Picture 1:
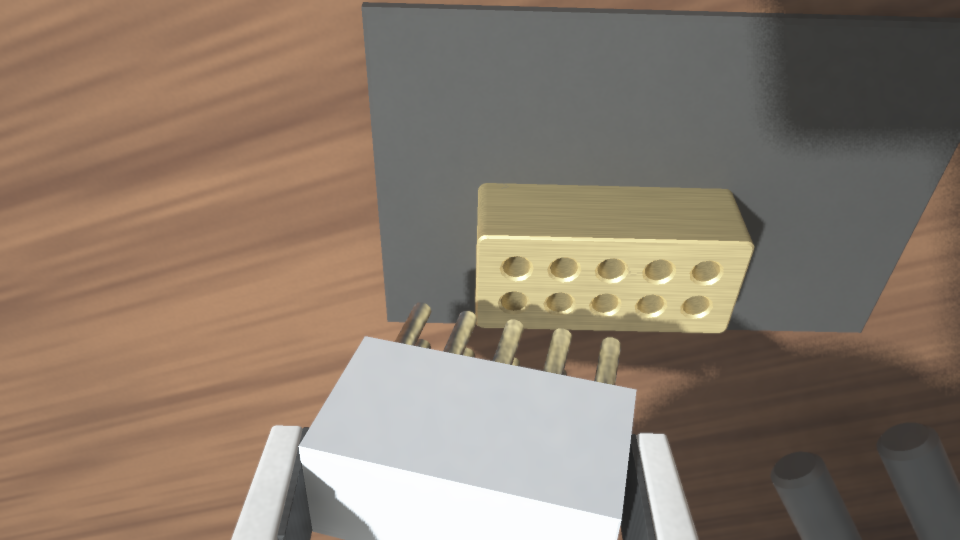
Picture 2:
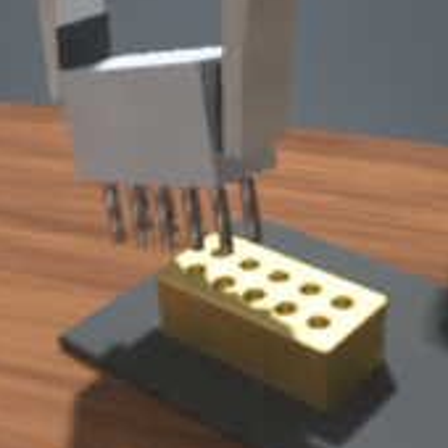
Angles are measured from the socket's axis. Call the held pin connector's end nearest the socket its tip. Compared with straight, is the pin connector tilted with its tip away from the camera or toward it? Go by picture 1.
It's tilted with its tip away from the camera.
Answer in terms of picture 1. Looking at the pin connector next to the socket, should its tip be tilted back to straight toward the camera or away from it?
Its tip should be tilted back toward the camera.
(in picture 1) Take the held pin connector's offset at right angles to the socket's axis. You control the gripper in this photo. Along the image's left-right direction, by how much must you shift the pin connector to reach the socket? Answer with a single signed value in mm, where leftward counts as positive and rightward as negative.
-17.1 mm
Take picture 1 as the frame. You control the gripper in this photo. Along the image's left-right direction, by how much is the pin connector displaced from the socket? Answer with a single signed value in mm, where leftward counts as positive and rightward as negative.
+17.1 mm
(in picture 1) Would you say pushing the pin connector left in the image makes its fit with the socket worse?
Yes
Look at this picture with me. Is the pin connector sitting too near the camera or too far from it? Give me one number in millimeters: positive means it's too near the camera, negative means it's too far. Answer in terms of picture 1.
-3.5 mm
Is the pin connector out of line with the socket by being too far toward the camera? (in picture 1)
No
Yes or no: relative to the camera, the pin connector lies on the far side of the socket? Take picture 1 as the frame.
Yes
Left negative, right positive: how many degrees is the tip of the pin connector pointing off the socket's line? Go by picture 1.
12°
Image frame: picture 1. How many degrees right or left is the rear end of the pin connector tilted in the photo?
12° left.
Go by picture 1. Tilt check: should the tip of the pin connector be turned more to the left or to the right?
left
